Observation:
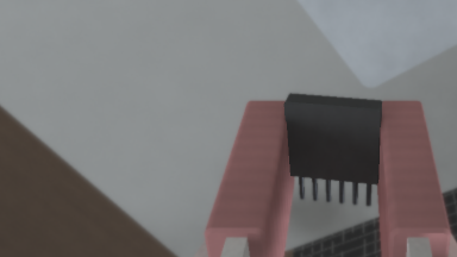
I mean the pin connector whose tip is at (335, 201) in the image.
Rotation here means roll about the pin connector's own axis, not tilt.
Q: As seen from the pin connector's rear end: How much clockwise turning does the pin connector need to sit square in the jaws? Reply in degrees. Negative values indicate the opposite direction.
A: -8.8
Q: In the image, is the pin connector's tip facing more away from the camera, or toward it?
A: away
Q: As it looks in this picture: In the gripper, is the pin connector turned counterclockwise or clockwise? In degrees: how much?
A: 8.8° clockwise
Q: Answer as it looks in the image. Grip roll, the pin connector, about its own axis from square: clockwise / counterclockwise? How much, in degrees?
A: 8.8° clockwise
